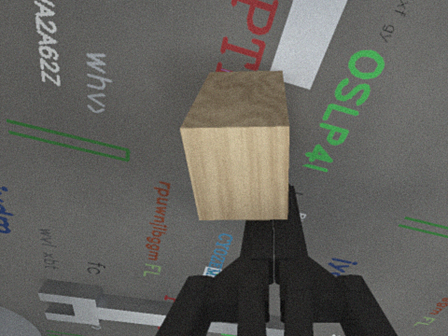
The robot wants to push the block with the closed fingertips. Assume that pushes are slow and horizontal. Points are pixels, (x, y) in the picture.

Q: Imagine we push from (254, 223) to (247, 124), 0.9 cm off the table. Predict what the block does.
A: It slides along with almost no turn.
